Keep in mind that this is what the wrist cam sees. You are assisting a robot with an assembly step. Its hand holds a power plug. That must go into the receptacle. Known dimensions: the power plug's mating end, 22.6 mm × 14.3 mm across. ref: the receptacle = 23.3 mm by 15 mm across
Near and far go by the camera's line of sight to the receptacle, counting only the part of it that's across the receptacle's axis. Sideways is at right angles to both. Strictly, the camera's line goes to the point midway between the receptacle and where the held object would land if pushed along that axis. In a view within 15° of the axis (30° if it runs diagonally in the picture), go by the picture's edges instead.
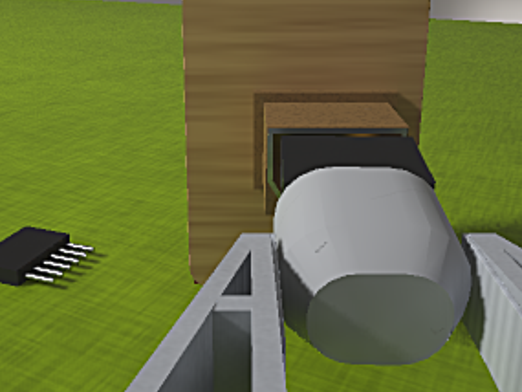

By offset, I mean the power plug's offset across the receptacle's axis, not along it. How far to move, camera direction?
1 mm away from the camera.
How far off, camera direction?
1 mm too close to the camera.
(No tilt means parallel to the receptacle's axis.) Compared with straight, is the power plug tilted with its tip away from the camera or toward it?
It's tilted with its tip toward the camera.
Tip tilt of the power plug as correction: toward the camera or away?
As correction, the tip should be tilted 6° away from the camera.
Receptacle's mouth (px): (335, 172)
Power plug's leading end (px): (344, 172)
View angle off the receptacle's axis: 22 degrees
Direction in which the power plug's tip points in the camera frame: [0.03, -0.39, 0.92]
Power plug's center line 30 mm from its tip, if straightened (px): (378, 252)
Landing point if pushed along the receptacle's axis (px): (341, 165)
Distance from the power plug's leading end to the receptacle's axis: 2 mm
